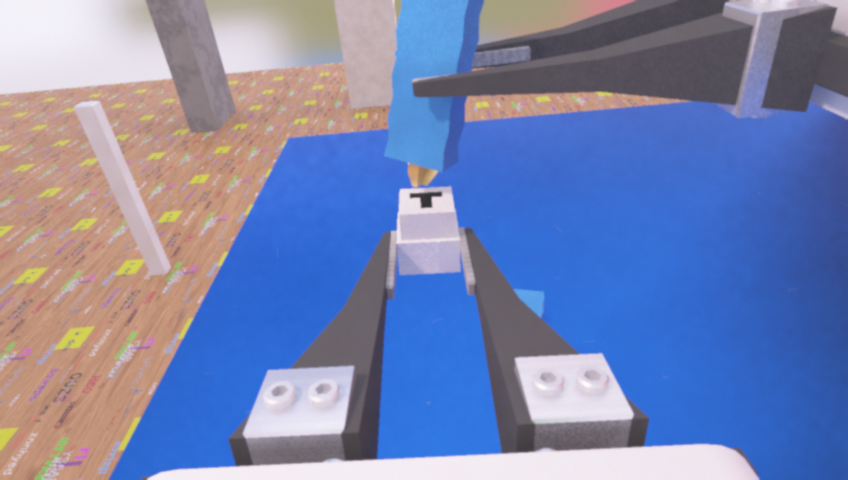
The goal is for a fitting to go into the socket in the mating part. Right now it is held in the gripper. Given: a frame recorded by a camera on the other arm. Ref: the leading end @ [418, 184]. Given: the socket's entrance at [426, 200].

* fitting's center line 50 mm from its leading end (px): [438, 34]
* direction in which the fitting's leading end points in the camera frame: [-0.13, 0.88, 0.46]
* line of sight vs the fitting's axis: 69 deg
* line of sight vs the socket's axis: 62 deg
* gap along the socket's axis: 4 mm
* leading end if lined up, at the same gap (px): [425, 190]
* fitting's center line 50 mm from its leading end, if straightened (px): [409, 34]
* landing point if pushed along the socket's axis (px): [418, 194]
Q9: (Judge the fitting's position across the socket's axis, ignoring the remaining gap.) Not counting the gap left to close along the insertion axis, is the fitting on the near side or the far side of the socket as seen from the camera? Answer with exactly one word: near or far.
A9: far
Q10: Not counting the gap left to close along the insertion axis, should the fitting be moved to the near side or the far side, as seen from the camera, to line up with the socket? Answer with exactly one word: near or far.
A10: near
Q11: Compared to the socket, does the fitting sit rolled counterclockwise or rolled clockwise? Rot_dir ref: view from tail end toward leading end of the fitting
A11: clockwise
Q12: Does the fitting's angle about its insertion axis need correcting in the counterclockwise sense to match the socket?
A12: Yes.
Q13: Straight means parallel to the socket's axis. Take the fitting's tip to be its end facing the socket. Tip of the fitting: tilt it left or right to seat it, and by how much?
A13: Right by 10°
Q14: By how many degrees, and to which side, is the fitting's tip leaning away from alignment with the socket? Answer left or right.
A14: 10 degrees, left
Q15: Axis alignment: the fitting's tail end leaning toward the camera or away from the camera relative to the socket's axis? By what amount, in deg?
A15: away, 5 deg
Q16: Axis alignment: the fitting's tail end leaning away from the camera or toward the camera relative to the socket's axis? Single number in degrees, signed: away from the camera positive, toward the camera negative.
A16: 5
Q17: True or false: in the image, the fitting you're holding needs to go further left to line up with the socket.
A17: False
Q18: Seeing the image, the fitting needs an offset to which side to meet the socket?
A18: The right
